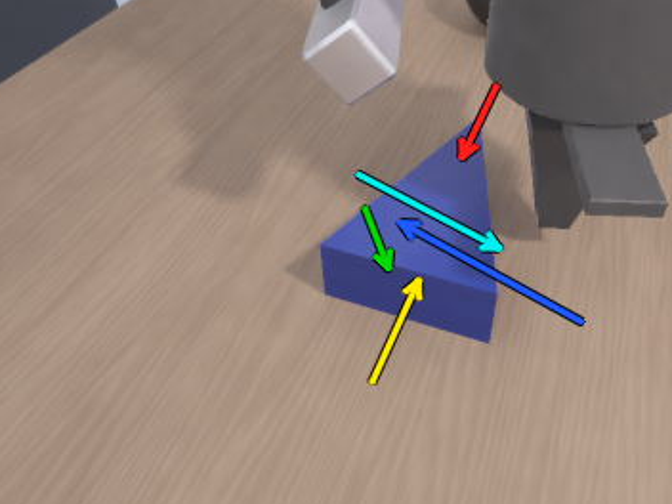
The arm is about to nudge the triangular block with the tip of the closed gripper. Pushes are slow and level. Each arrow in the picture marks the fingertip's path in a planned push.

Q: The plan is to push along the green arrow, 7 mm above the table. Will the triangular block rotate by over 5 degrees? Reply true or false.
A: true
